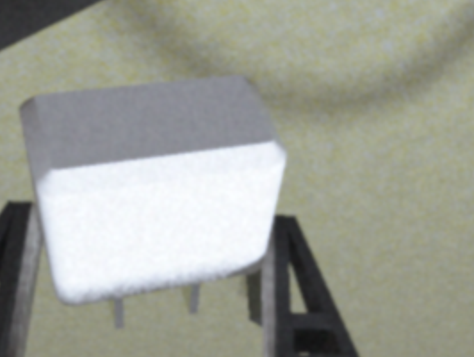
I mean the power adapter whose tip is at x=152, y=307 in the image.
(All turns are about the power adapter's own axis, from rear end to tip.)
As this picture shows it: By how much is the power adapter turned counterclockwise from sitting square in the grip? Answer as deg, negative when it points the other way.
+17.7
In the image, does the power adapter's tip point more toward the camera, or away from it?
Away
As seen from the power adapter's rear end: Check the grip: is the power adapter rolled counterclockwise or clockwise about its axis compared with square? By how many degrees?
Counterclockwise, 17.7°
